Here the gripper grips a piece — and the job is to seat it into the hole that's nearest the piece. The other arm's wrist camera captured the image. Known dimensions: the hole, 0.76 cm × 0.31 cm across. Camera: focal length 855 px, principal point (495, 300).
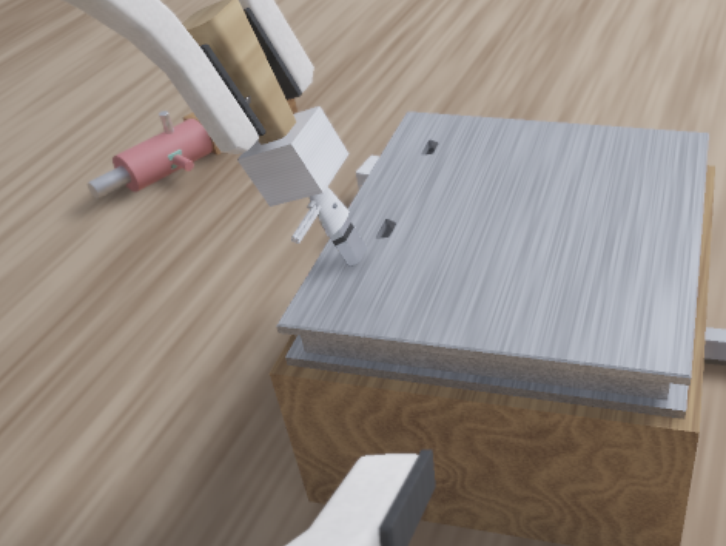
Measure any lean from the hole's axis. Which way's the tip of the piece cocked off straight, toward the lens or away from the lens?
Toward
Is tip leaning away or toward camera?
toward
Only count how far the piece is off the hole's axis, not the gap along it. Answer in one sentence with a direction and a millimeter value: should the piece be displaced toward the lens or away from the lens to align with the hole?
It should be displaced 9 mm away from the lens.
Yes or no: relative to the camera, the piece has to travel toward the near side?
No
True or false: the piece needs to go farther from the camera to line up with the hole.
True
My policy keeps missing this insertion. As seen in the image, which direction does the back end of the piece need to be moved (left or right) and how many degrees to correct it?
Right, 20 degrees
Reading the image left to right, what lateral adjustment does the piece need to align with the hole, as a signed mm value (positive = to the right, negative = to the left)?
+7 mm
